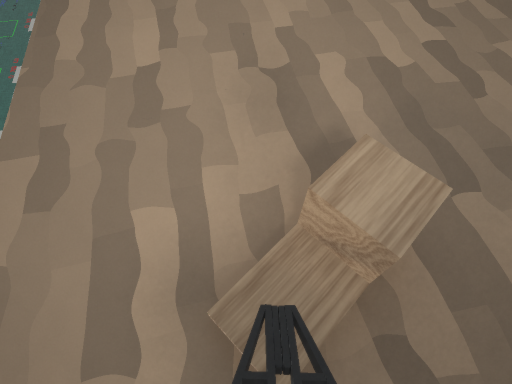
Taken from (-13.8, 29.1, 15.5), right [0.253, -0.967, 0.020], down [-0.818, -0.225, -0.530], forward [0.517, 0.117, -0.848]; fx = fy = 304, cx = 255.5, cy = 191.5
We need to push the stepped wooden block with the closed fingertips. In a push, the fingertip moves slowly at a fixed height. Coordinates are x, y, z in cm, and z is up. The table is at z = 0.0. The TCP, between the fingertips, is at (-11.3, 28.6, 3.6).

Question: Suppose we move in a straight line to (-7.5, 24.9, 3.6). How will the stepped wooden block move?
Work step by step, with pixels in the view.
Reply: The push goes from (277, 308) to (383, 243).
In the view, it goes mostly right.
The center of mass is at (343, 237). Projected to the push's height, it's at (353, 221).
The push's line passes below the center of mass.
Pushing right, below the center of mass, turns it counterclockwise.
Answer: It slides, and turns counterclockwise by about 15° (seen from above).
